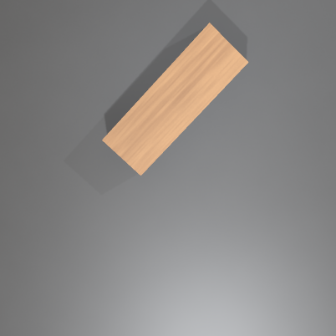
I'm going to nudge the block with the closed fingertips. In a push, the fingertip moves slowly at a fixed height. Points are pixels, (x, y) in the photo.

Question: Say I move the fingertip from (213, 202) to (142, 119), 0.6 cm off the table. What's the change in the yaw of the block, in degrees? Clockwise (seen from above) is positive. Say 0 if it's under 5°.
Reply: 29
